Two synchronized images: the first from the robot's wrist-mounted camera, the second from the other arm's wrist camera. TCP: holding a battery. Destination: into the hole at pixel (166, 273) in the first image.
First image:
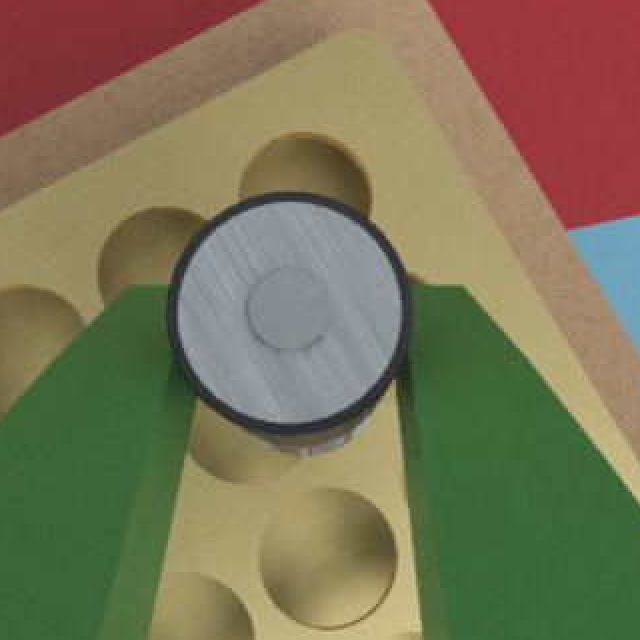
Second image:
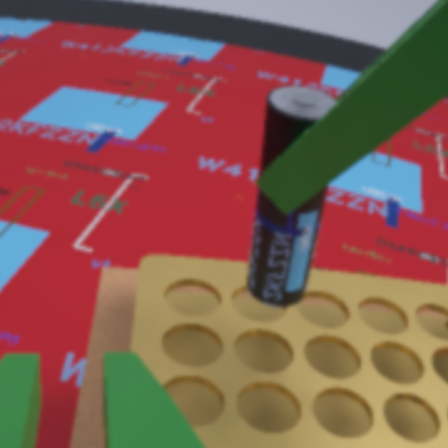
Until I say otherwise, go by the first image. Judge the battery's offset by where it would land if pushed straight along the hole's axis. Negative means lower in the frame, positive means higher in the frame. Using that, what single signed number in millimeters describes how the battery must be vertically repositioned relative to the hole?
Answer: +19 mm

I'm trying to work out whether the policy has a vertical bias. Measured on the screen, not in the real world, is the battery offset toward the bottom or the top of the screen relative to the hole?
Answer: Bottom

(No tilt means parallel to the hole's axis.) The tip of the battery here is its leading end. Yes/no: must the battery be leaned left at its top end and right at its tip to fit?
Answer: no

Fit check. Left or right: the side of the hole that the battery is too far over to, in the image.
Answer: Right

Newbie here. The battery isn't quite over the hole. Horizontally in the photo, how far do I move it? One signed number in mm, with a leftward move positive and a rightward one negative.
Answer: +21 mm
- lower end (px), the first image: (305, 381)
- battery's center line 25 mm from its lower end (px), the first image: (301, 363)
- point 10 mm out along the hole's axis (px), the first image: (164, 263)
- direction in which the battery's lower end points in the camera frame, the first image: [0.00, 0.15, 0.99]
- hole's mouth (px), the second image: (192, 344)
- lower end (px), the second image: (276, 286)
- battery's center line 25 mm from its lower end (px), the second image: (286, 229)
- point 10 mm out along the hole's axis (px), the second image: (195, 323)
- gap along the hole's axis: 23 mm
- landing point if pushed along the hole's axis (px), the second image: (264, 334)
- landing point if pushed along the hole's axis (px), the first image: (293, 392)
